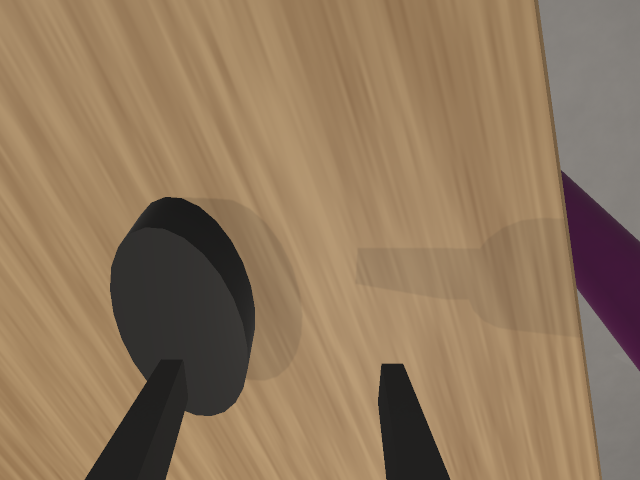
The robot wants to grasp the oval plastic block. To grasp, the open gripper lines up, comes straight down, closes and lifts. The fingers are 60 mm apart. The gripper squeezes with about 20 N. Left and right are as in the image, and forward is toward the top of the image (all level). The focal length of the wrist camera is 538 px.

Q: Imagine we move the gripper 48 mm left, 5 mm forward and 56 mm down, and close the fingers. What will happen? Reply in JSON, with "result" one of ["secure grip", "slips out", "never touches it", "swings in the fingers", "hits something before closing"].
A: {"result": "secure grip"}

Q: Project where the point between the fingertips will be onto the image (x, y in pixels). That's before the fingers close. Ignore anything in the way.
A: (171, 271)

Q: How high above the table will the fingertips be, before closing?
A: 21 mm

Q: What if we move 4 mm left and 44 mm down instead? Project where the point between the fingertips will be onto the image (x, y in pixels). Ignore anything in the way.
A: (279, 299)

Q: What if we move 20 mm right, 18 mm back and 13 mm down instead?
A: (346, 394)

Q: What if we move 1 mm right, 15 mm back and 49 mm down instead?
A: (293, 322)

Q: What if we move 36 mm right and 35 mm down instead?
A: (388, 314)
